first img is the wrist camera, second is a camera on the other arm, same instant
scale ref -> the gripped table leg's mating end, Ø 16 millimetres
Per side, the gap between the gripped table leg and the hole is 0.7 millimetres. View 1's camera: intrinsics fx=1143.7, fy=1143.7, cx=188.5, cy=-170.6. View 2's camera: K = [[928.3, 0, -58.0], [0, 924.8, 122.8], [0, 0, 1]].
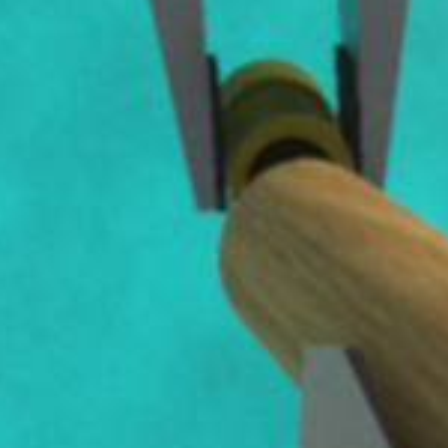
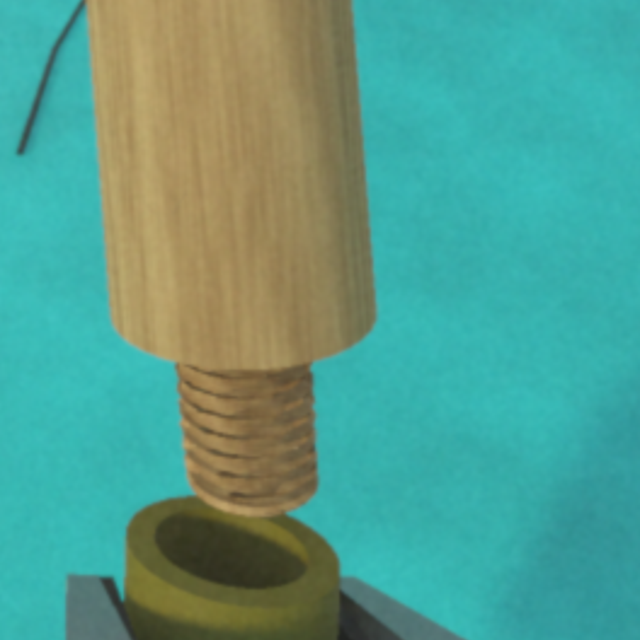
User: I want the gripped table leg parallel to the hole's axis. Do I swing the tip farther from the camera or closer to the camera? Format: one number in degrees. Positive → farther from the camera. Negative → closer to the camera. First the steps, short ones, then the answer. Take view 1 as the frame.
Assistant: Tip at [274, 224]
50 mm back along its center line: [358, 298]
If it were straight, that would be at [308, 351]
The difference has a component of 31.7 px closer to the camera
At about 7.15 px/mm, that's 31.7 / 7.15 = 4.4 mm
Its tail end leans asin(4.4 / 50) = 5° that way, so its tip points farther from the camera
Answer: -5
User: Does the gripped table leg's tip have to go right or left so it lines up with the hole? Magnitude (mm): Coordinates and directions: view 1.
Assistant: right, 5.4 mm
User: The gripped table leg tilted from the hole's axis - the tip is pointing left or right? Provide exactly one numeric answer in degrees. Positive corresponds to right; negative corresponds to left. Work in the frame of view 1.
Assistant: -10
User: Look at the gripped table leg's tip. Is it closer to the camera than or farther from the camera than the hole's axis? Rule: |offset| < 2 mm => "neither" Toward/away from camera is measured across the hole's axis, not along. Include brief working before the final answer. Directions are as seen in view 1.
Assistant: View 1: tip at [274, 224], hole at [292, 182]
View 2: tip at [251, 479], hole at [229, 545]
Let g be the gap along the axis, d the offset away from view 1's camera, and s the offset to the right in view 1
s ≈ -5.4 mm
In view 1 it looks 5.9 mm out along the axis: 0.32 g + 0.95 d + 0.04 s = 5.9
In view 2 it looks 7.9 mm out along the axis: 0.88 g + 0.41 d - 0.25 s = 7.9
Solving: g = 5.3 mm, d = 4.7 mm
Answer: farther
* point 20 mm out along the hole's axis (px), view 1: [305, 219]
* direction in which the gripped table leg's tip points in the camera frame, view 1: [-0.16, 0.13, 0.98]
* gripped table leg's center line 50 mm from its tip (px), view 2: [220, 84]
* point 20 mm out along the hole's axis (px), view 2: [236, 381]
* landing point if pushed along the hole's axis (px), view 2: [249, 520]
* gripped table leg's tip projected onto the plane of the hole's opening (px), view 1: [271, 214]
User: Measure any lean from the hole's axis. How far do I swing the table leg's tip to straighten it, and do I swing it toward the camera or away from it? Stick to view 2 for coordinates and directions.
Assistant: 10°, toward the camera
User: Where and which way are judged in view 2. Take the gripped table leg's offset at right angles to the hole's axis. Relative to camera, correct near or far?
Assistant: Near
